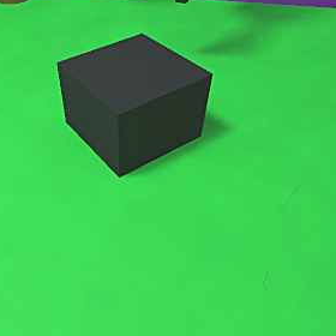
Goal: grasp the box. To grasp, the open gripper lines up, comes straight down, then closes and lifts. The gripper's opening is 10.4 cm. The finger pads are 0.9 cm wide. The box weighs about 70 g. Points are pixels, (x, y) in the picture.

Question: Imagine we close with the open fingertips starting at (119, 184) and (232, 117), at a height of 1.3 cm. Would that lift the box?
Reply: No
